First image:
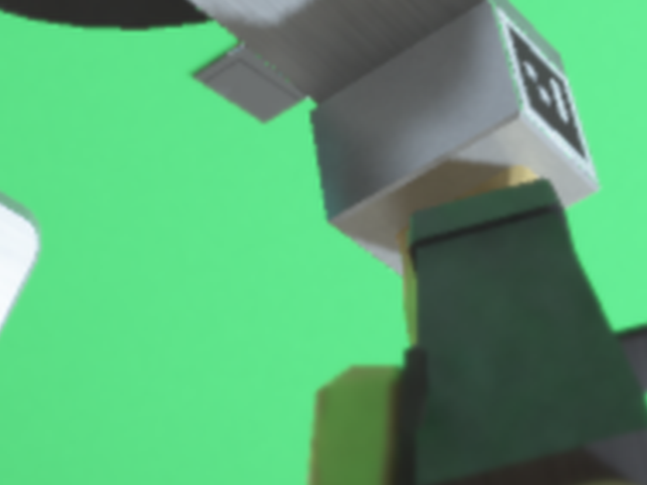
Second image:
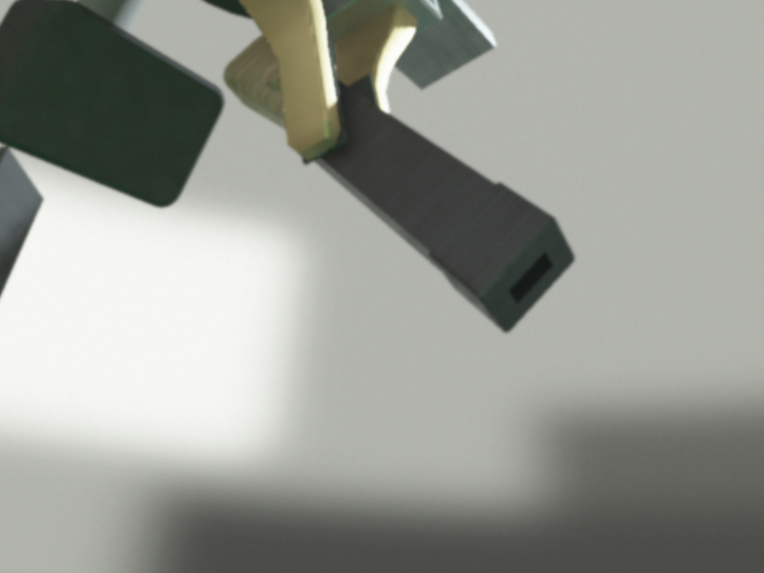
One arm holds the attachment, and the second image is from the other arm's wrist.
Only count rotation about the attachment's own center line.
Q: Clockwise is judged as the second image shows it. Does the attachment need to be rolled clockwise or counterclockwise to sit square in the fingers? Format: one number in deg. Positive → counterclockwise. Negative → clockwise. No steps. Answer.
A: 14

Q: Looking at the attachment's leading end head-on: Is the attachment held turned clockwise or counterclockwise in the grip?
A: clockwise
